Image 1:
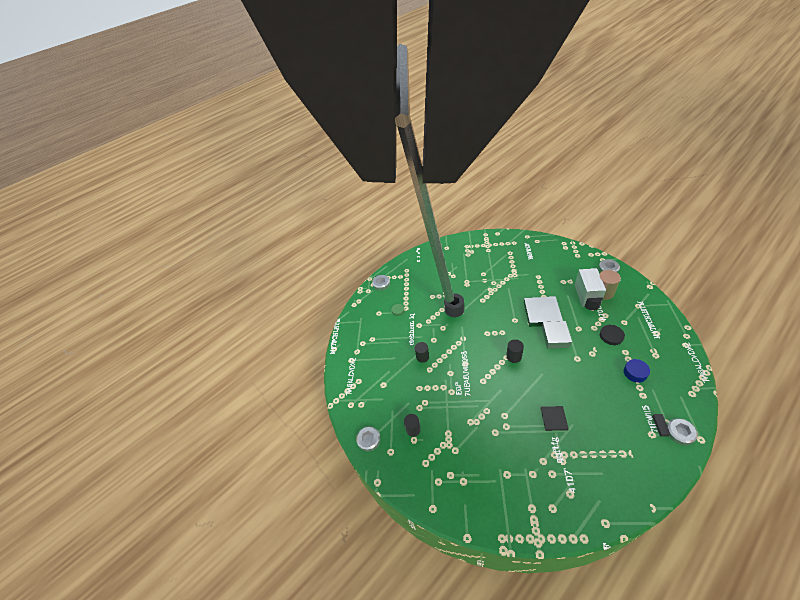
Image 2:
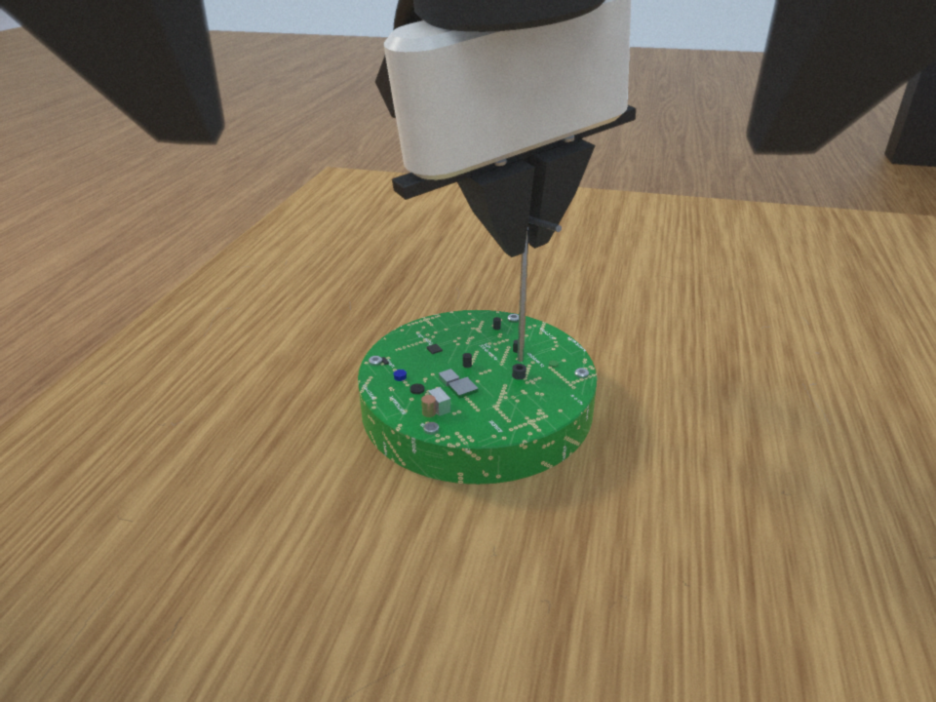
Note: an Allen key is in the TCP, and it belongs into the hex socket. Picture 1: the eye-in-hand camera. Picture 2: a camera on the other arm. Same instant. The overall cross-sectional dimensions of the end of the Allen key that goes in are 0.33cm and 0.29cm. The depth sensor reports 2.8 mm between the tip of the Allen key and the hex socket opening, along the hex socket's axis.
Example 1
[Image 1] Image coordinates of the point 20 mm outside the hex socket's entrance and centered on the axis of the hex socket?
(452, 258)
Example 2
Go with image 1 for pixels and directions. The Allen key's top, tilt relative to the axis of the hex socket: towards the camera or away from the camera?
towards
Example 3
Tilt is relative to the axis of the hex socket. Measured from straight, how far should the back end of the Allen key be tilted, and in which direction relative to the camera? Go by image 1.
10°, away from the camera
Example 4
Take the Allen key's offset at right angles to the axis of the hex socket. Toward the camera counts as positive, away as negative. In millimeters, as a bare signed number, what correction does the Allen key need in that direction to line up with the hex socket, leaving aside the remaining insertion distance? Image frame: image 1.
-1.5
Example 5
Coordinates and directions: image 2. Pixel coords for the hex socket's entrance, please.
(519, 367)
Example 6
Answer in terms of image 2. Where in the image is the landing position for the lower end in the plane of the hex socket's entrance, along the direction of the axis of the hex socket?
(520, 365)
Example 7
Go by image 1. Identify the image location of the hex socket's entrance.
(454, 300)
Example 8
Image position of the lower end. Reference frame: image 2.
(520, 360)
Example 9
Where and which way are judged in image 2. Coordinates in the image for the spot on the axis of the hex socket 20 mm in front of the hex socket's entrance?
(520, 333)
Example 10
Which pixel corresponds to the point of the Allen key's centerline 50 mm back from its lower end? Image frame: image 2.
(524, 262)
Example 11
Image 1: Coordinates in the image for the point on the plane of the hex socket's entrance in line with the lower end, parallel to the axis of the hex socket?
(450, 304)
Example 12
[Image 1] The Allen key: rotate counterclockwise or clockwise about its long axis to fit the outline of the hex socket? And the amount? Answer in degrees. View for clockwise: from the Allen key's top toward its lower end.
Can't tell exactly from this view: probably between 23° clockwise and 10° counterclockwise. A closer look or another angle would help.
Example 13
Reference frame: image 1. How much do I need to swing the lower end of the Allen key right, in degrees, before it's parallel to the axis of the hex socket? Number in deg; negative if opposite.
-6
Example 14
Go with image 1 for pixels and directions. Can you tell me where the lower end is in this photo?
(449, 298)
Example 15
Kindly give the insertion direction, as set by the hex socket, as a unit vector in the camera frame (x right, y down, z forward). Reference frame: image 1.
[0.12, 0.66, 0.74]
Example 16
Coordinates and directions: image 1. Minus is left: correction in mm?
1.4 mm
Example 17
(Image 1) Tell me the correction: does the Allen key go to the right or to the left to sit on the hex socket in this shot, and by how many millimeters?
To the right, 1.4 millimeters
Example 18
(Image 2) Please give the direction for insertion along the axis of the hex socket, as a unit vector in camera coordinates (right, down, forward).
[0.01, 0.83, 0.55]
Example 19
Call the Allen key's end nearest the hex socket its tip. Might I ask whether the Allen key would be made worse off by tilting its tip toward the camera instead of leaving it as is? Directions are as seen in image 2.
Yes
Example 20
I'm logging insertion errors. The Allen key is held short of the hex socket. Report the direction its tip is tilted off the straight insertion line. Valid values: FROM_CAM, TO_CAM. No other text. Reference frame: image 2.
TO_CAM
